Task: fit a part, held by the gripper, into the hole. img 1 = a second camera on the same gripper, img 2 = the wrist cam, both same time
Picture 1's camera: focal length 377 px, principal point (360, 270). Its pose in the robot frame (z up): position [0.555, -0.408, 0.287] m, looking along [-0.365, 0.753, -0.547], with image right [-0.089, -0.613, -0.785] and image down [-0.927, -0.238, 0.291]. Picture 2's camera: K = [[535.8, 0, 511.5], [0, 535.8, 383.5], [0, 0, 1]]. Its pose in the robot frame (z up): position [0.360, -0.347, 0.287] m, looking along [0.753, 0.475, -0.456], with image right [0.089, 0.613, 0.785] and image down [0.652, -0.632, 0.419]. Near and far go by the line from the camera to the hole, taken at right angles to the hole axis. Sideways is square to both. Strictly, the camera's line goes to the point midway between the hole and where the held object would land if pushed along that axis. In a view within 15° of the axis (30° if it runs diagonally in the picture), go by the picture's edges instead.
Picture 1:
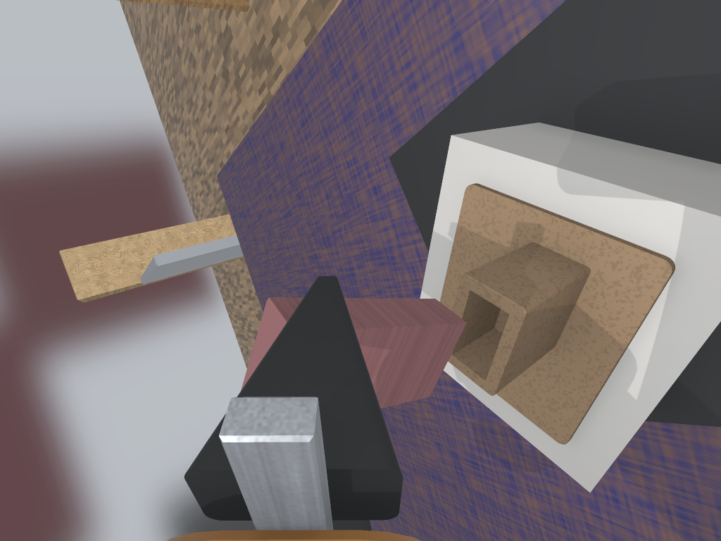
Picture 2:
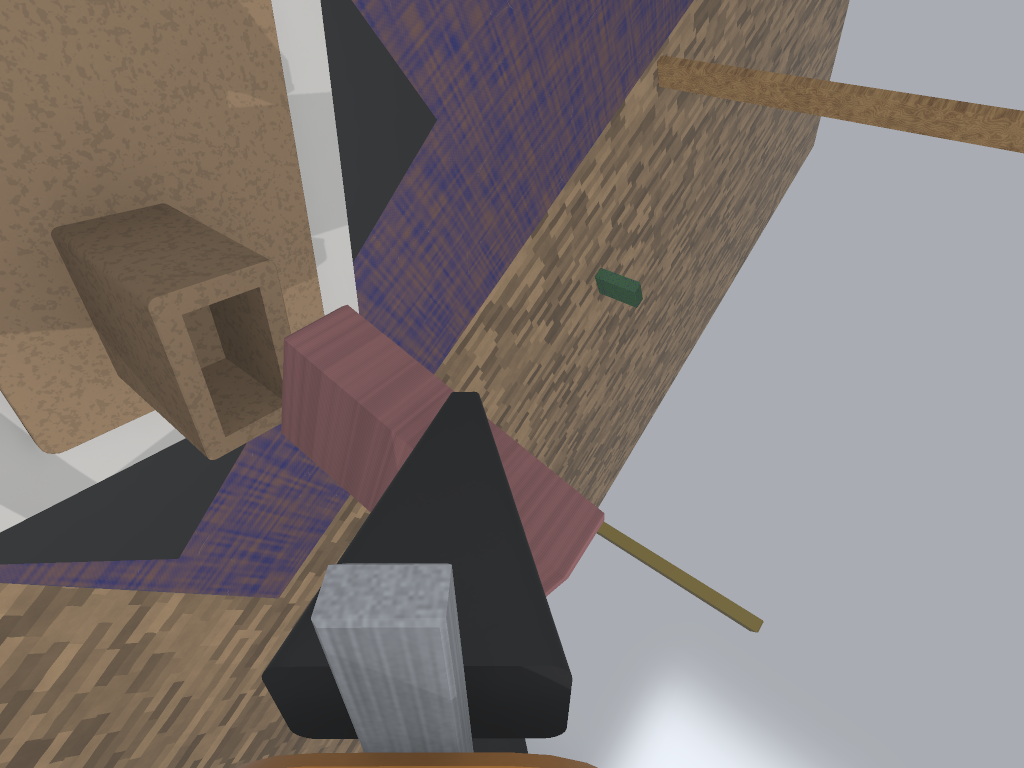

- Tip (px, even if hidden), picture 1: (433, 347)
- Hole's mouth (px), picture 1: (477, 336)
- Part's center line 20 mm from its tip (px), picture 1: (402, 351)
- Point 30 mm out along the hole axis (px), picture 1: (432, 364)
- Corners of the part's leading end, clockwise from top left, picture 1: (437, 301), (465, 323), (430, 393), (406, 368)
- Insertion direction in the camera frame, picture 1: [0.79, -0.29, 0.55]
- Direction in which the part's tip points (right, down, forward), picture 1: [0.77, 0.05, 0.63]
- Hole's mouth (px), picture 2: (241, 365)
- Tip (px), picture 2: (309, 370)
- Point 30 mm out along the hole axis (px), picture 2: (309, 414)
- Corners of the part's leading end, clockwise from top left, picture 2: (284, 337), (341, 306), (329, 394), (281, 427)
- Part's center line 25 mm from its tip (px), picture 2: (379, 429)
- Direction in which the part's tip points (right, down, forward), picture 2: [-0.77, -0.61, 0.16]
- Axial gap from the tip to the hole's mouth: 1.91 cm
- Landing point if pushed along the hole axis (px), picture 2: (268, 342)
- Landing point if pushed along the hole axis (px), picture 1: (461, 331)
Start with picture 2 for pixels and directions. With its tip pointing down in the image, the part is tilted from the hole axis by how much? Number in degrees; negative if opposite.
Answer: -5
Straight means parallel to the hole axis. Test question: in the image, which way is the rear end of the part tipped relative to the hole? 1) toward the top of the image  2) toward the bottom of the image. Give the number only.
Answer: 2
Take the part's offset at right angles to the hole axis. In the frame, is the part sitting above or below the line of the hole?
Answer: Above
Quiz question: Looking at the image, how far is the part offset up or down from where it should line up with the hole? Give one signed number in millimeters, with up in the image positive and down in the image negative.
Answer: +9.1 mm
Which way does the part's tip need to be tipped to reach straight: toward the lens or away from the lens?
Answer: Away from the lens, by 20°.
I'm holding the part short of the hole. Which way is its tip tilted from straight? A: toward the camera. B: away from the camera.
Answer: A
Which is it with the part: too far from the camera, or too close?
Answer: Too far from the camera, 1.9 mm.
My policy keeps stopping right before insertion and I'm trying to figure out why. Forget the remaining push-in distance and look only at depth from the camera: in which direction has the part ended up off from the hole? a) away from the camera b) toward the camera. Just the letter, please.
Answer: a
